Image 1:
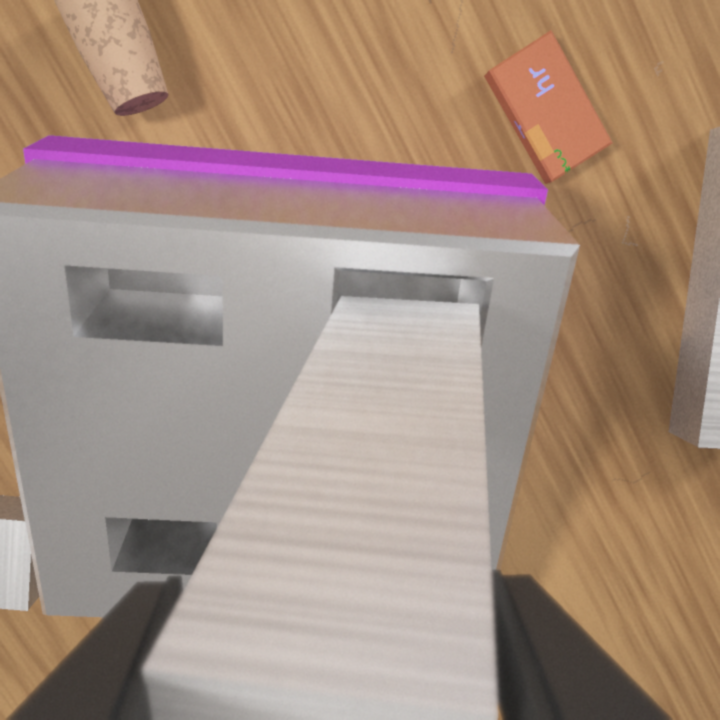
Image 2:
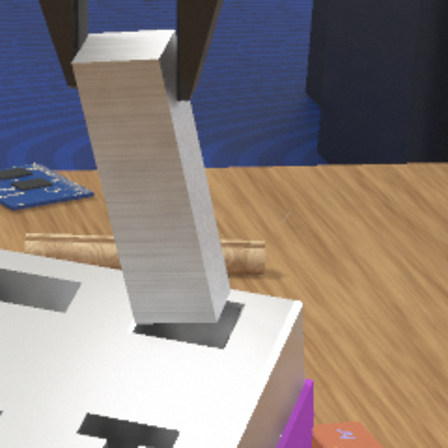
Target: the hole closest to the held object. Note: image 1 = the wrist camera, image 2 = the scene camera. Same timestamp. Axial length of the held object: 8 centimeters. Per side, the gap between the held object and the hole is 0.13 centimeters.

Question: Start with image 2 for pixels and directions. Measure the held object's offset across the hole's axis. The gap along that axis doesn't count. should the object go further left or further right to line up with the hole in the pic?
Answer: further right
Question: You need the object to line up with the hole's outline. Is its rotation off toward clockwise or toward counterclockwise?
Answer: It's off toward counterclockwise.
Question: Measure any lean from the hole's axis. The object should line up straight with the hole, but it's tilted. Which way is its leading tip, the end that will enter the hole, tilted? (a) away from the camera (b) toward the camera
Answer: b
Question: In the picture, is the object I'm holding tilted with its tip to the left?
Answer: No
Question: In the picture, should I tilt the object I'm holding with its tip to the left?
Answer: Yes
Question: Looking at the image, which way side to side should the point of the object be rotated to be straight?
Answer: Left
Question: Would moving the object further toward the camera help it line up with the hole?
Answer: No
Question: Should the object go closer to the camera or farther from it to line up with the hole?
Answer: Farther
